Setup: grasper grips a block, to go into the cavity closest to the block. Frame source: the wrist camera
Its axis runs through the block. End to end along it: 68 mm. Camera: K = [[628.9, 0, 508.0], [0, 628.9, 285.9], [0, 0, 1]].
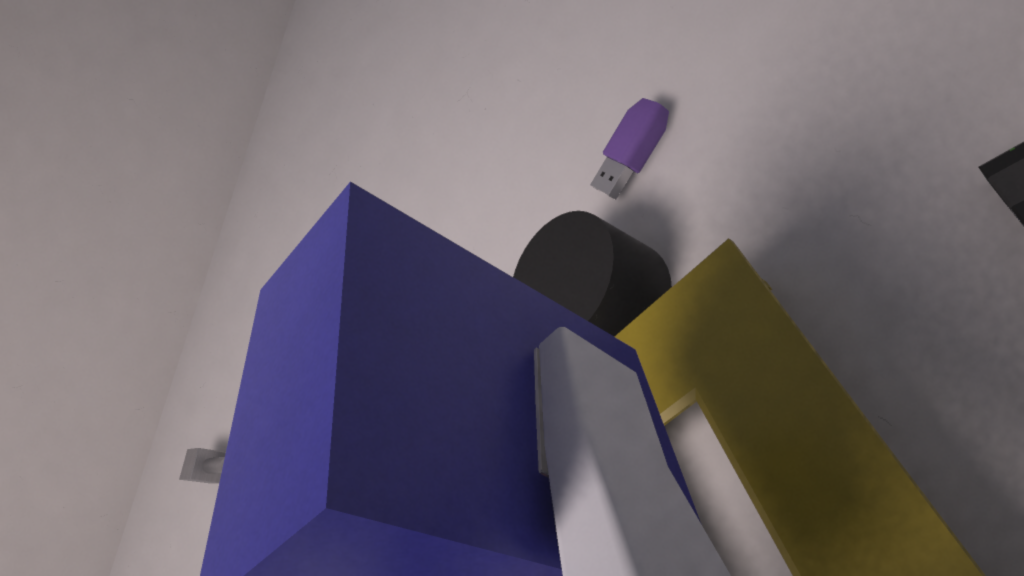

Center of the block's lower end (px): (620, 494)
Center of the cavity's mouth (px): (698, 530)
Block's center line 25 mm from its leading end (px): (523, 457)
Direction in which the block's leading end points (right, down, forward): [0.73, 0.42, 0.54]
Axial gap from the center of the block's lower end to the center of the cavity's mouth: 36.5 mm
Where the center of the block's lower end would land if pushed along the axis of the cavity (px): (724, 513)
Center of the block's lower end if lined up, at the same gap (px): (591, 514)
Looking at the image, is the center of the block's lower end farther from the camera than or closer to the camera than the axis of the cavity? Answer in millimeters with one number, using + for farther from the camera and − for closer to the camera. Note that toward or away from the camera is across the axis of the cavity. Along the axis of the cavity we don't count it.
-6.3
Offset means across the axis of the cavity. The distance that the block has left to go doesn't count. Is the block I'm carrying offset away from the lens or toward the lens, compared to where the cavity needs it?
It's offset toward the lens.
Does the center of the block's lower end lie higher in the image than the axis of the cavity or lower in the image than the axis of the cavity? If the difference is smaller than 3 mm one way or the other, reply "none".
Higher
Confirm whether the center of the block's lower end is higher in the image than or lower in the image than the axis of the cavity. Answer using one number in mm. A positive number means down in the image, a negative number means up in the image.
-4.4
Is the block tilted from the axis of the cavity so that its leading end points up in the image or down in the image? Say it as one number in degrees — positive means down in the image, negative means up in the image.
+6.8
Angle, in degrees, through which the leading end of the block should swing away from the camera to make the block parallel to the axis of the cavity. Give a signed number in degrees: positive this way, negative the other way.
+1.6
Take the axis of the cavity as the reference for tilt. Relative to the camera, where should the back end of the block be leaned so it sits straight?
Toward the camera
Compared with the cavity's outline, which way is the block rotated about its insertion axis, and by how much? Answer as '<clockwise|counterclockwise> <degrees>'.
clockwise 2.4
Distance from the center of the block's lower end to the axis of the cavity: 7.7 mm
